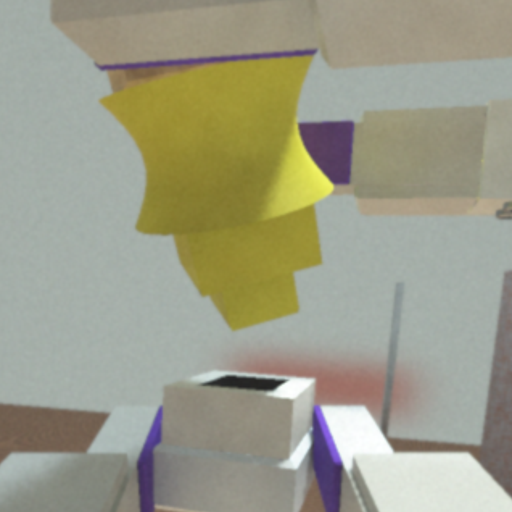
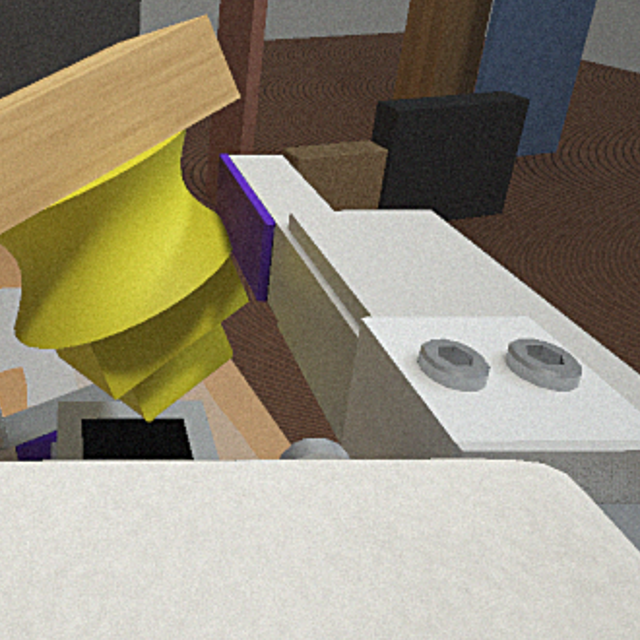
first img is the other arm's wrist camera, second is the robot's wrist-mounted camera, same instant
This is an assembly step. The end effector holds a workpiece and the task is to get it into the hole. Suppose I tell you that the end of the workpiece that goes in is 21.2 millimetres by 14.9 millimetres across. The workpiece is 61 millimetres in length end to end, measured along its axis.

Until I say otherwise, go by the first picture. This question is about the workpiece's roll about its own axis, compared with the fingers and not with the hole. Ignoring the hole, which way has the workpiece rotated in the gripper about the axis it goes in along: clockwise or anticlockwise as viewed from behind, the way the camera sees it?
anticlockwise
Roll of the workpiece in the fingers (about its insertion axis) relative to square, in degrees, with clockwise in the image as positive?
-26°
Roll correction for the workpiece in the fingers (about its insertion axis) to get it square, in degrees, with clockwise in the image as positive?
26°
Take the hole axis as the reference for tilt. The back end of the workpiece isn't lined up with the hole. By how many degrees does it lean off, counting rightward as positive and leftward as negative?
-14°
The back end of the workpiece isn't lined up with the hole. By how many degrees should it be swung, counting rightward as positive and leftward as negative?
+14°
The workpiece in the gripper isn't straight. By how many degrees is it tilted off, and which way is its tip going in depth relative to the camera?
21°, tip away from the camera
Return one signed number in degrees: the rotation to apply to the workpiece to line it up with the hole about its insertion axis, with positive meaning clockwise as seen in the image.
28
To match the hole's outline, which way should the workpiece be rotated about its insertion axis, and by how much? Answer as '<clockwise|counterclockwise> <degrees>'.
clockwise 28
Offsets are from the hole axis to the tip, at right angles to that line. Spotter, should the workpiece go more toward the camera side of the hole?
Yes
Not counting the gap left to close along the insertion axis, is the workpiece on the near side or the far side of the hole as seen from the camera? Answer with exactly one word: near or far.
far
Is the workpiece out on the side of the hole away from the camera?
Yes
